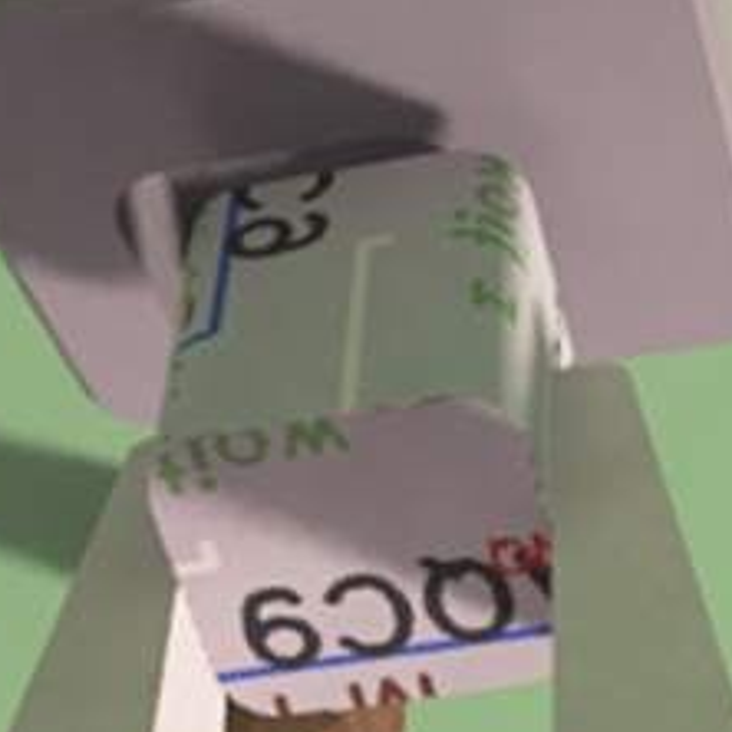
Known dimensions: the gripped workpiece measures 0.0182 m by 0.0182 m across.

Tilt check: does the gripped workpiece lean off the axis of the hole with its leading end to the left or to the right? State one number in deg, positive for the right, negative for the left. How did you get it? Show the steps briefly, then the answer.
Leading end at [386, 307]
20 mm back along its center line: [366, 556]
If it were straight, that would be at [390, 641]
The difference has a component of 25.0 px to the left
At about 20.68 px/mm, that's 25.0 / 20.68 = 1.2 mm
Its rear end leans asin(1.2 / 20) = 3° that way, so its leading end points to the right
So: 3

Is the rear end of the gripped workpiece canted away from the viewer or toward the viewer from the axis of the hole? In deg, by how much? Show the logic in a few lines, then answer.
If it were straight, the gripped workpiece would be seen about 55° from end-on
It's seen about 36° from end-on
Its rear end leans 55 - 36 = 19° toward the viewer, so its leading end points away from the viewer
So: toward, 19 deg

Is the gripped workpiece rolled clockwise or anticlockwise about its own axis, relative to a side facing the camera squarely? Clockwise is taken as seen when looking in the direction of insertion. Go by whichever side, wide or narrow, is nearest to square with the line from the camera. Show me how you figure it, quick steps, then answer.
Across its leading end, its midline runs from [222, 335] to [553, 279]
Square to the camera, that would run from [216, 294] to [556, 321]
So it's rolled about 17° anticlockwise
So: anticlockwise

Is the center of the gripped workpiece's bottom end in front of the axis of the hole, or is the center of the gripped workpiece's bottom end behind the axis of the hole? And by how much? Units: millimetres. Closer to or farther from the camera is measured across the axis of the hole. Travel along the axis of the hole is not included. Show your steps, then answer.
Leading end at [386, 307], hole at [316, 259]
Gap along the axis ≈ 5.2 mm
Pushed straight in, it lands at [385, 229]
Its miss has a component of 29.4 px toward the viewer
Scale that way ≈ 10.75 px/mm
Offset = 29.4 / 10.75 = 2.7 mm
So: in front, 2.7 mm
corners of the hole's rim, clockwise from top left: [92, 183], [448, 125], [524, 329], [200, 377]
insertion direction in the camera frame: [-0.01, -0.81, 0.59]
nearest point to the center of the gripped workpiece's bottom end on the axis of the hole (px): [316, 336]
